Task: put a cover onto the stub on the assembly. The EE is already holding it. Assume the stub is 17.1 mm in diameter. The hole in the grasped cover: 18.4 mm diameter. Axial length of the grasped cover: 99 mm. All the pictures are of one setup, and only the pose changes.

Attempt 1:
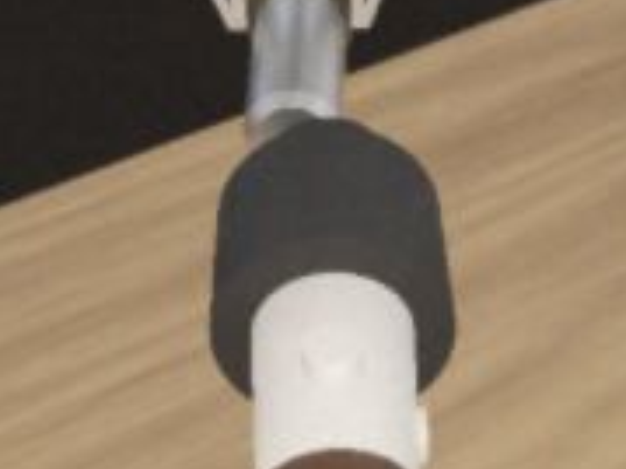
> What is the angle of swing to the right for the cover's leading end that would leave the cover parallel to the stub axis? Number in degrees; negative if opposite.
2

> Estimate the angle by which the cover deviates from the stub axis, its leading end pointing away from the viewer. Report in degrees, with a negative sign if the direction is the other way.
2

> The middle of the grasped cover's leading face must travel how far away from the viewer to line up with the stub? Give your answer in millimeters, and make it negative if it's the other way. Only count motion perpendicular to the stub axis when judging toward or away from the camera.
0.3

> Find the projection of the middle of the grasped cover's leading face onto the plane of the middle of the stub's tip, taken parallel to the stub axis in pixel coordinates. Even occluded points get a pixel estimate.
(328, 141)

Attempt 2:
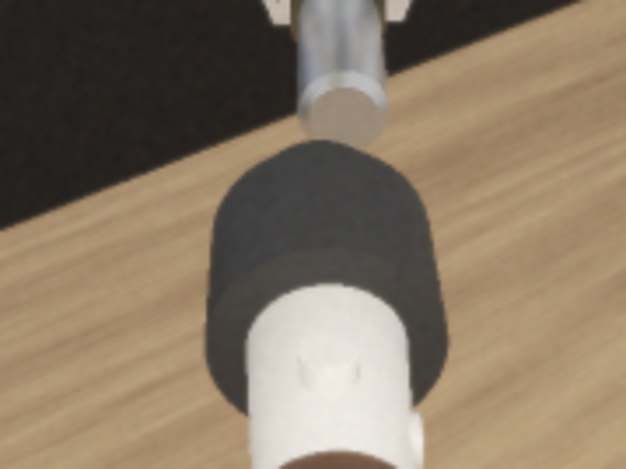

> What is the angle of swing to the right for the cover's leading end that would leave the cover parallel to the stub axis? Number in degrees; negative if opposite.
1

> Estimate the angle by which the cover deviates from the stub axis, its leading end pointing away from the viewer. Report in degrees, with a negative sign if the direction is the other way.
3

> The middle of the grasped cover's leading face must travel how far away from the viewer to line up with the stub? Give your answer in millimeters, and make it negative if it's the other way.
2.4

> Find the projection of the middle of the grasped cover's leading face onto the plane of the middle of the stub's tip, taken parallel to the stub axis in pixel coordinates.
(316, 108)

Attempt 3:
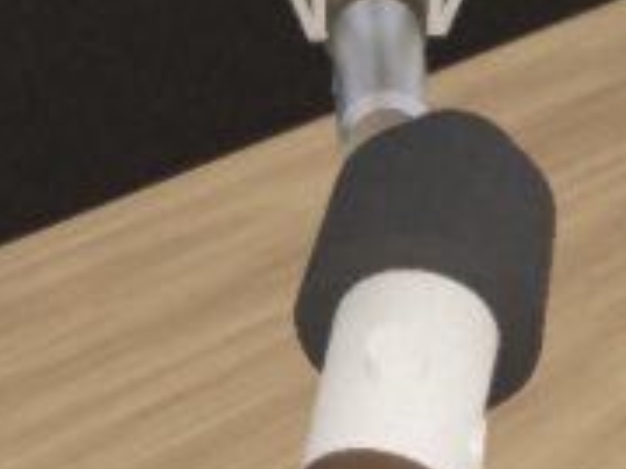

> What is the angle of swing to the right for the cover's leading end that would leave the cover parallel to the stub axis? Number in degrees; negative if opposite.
-13

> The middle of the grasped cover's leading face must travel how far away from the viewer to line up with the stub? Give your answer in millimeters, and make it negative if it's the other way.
3.2

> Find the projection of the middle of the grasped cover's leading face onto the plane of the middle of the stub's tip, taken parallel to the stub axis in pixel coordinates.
(444, 116)

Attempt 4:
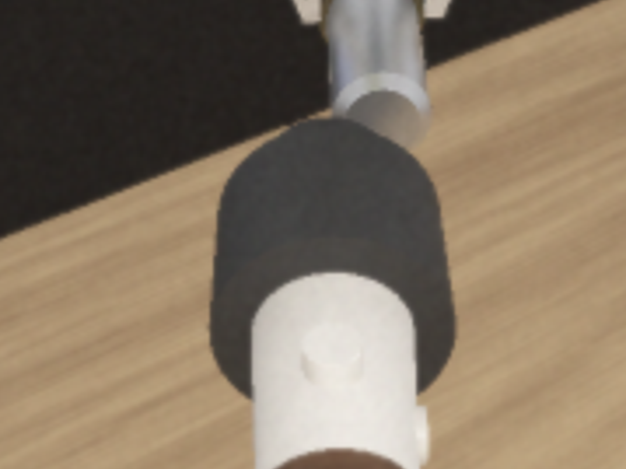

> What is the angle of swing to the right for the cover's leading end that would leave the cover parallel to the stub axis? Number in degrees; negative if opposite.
0

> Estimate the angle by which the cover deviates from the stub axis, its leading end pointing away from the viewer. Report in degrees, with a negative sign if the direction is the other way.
0

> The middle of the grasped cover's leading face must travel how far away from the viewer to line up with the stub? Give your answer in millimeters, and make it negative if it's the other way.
-1.9

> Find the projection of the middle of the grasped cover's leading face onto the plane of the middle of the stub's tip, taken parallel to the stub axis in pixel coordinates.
(326, 138)

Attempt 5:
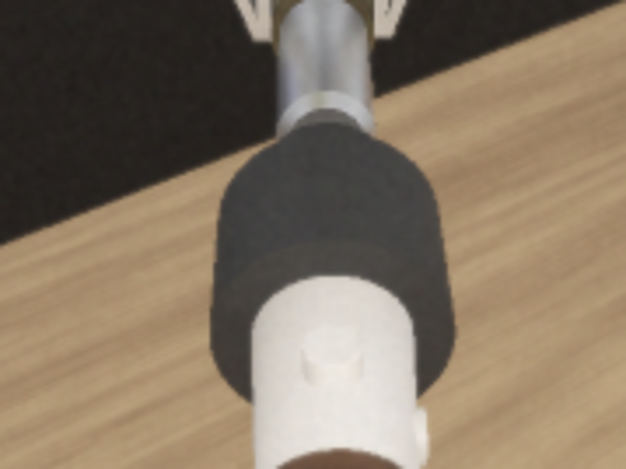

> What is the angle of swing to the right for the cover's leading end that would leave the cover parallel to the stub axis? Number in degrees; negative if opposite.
0

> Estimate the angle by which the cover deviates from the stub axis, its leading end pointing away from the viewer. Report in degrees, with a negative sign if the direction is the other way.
0

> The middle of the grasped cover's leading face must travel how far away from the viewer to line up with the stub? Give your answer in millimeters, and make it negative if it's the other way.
-0.1

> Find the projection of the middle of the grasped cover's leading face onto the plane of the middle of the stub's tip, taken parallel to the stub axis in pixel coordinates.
(325, 142)

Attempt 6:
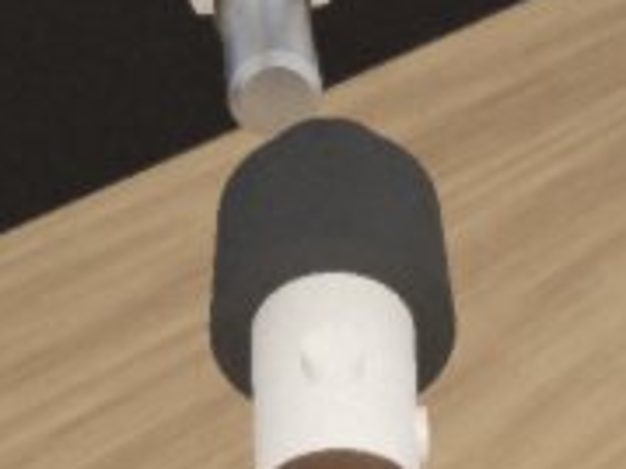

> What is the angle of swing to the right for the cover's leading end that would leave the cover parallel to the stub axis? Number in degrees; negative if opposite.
-5

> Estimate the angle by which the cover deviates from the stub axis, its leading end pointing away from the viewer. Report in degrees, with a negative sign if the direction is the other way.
-1

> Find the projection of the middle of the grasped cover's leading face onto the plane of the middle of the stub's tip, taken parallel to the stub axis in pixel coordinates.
(311, 95)

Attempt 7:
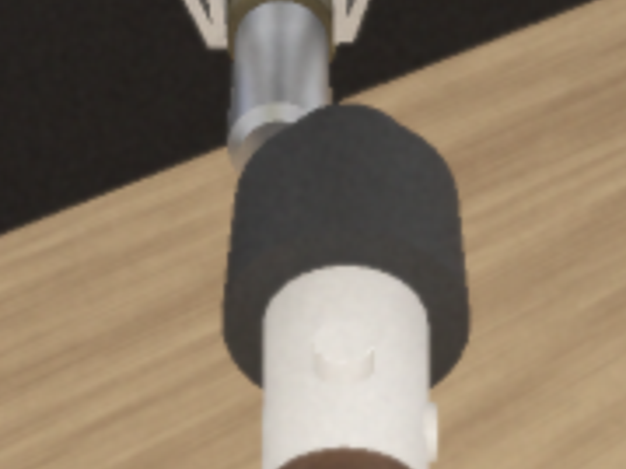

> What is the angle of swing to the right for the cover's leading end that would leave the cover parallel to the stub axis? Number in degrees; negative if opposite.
-2

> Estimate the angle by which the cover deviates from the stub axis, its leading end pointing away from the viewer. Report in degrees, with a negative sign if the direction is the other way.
-2

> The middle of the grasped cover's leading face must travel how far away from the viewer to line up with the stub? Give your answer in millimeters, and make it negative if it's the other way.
0.1

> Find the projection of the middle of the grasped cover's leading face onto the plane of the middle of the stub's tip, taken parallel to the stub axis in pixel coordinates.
(346, 155)

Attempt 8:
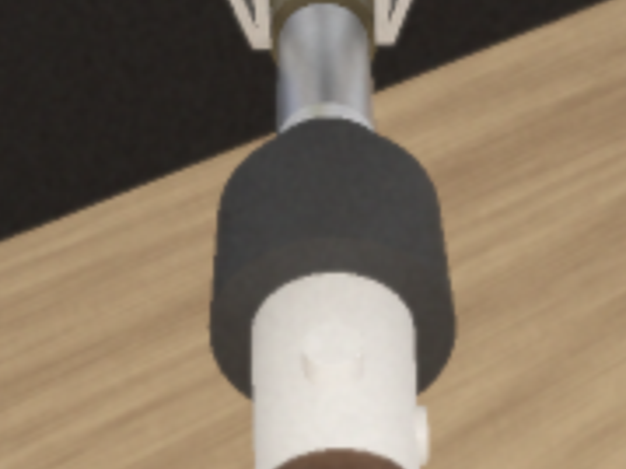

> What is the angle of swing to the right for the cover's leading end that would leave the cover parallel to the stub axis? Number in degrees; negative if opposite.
0

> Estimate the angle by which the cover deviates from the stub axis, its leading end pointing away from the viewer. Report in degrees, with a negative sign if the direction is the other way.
0

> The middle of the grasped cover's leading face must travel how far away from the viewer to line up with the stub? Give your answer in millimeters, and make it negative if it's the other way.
0.0

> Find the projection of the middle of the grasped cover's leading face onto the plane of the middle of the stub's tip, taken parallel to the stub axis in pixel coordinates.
(326, 155)
